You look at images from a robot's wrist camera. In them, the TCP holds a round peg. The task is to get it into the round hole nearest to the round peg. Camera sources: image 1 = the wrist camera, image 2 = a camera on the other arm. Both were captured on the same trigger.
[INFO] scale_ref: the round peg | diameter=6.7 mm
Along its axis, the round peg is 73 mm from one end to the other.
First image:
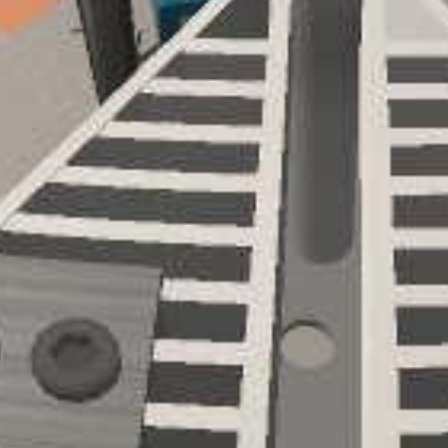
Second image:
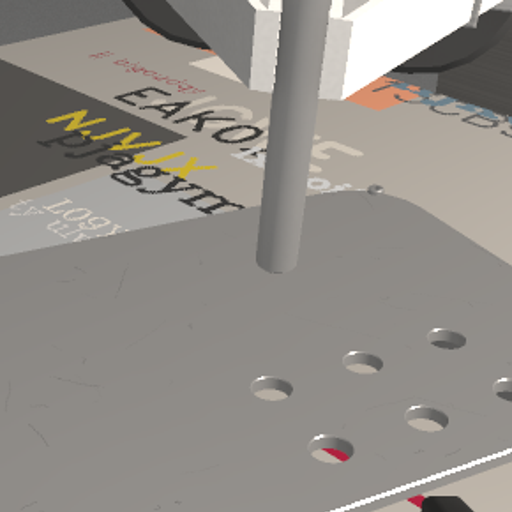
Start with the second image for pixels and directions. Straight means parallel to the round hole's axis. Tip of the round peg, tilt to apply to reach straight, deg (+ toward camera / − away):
8°

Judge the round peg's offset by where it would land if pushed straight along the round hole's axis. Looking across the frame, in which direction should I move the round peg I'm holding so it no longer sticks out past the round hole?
To the right.

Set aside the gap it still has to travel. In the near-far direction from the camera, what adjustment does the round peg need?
Move it farther from the camera.

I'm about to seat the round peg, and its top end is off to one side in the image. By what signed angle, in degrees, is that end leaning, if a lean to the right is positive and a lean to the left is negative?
3°

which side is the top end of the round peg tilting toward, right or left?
right
